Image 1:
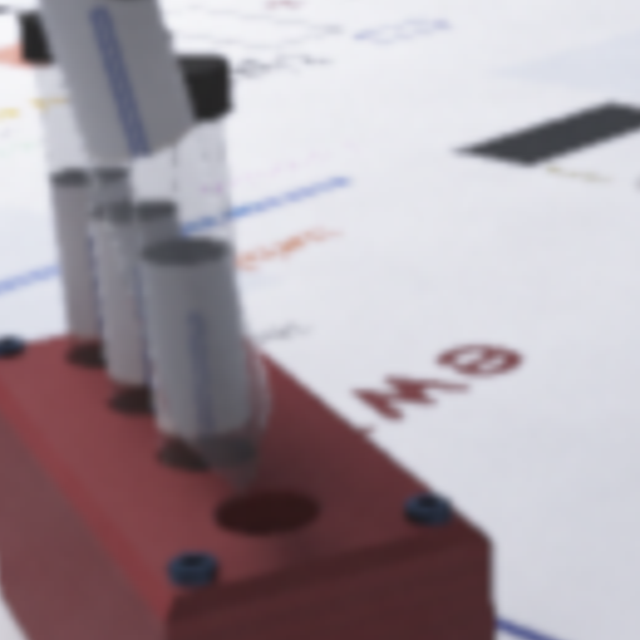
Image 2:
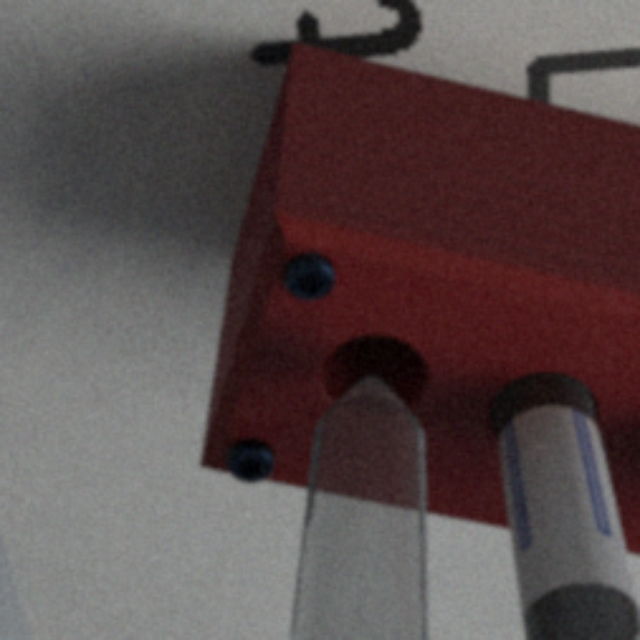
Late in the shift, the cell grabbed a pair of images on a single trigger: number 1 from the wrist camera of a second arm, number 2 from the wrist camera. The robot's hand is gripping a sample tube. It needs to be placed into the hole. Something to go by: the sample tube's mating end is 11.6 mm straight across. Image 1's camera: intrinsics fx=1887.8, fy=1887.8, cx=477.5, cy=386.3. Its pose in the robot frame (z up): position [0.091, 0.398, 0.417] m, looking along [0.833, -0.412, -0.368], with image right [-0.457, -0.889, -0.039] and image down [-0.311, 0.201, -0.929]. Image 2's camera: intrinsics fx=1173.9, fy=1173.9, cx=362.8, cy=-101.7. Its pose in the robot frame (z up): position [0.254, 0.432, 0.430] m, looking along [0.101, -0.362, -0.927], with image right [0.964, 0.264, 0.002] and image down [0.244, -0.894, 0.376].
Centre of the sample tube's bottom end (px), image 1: (241, 482)
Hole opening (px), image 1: (268, 510)
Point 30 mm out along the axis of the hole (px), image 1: (246, 268)
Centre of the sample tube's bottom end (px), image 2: (371, 388)
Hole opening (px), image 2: (374, 378)
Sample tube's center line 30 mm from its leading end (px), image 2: (362, 584)
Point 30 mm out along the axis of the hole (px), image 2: (377, 618)
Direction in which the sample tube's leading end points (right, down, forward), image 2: [0.03, -0.16, 0.99]
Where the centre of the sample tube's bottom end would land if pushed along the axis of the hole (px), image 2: (371, 355)
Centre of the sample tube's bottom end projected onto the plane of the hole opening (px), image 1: (245, 521)
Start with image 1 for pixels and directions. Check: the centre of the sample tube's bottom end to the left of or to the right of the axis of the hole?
Left
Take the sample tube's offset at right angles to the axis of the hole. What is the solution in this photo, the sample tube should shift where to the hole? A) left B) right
B
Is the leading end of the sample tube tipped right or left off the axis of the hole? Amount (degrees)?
Right, 9 degrees
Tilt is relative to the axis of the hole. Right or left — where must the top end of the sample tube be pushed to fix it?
It must be pushed to the right.
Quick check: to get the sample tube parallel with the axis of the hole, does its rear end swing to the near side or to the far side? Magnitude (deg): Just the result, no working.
Far side, 9 degrees
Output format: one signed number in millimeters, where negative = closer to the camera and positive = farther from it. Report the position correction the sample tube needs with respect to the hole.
2
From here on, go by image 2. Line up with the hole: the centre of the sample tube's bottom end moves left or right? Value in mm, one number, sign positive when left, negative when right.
0
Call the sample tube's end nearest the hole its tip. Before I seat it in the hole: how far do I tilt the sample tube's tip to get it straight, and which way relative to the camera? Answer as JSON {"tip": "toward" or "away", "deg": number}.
{"tip": "toward", "deg": 13}
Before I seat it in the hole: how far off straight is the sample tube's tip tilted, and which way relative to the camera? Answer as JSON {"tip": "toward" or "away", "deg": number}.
{"tip": "away", "deg": 13}
